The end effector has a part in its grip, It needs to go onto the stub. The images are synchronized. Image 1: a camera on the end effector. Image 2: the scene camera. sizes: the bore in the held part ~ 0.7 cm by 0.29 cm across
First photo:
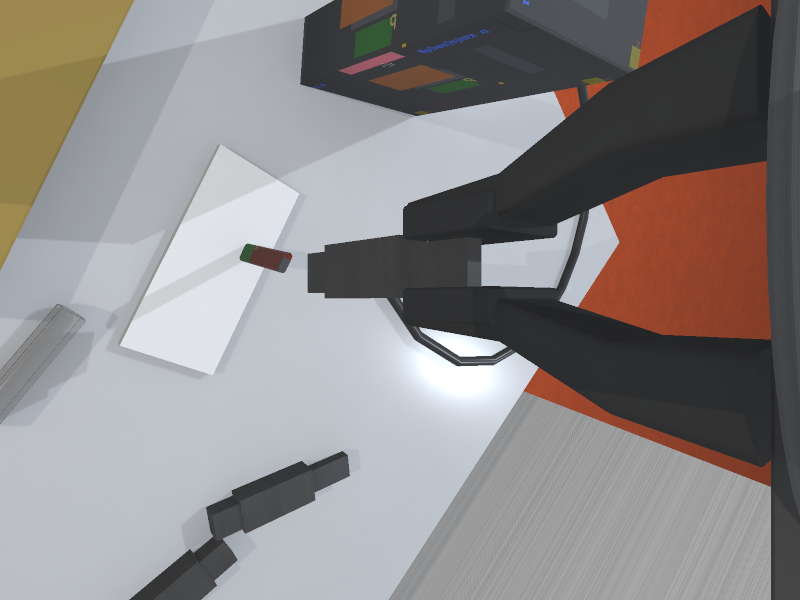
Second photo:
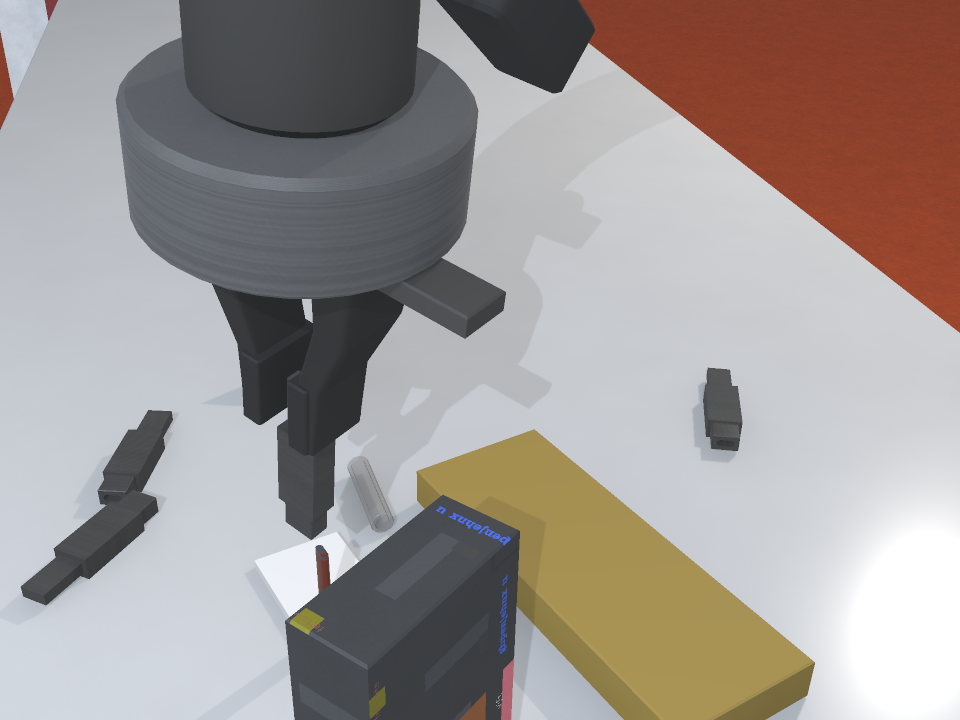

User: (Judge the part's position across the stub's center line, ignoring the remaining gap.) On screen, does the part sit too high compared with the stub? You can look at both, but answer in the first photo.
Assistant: No

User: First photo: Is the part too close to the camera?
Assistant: No.

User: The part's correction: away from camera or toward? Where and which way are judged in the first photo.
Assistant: Toward the camera.

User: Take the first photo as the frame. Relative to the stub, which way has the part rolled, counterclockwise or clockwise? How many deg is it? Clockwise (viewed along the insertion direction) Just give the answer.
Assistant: Counterclockwise, 22°

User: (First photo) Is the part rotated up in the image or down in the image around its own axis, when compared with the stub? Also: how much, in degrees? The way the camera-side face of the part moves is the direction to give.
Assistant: Down, 22°

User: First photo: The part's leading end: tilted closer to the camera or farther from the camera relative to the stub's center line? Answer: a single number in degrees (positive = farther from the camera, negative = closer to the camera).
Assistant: -3

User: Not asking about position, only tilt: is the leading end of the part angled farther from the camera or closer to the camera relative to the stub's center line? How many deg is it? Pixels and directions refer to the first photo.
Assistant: Closer, 3°

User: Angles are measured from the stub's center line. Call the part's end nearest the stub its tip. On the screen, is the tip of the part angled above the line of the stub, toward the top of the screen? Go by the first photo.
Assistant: No
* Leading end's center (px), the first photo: (317, 273)
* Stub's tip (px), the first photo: (285, 262)
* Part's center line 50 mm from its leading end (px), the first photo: (449, 264)
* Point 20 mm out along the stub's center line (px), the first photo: (317, 271)
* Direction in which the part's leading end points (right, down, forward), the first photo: [-0.67, 0.00, 0.74]
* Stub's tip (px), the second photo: (321, 551)
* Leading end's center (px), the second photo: (306, 524)
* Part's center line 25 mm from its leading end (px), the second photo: (306, 466)
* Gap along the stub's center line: 12.1 mm
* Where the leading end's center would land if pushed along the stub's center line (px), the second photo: (308, 556)
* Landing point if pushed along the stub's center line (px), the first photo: (298, 268)
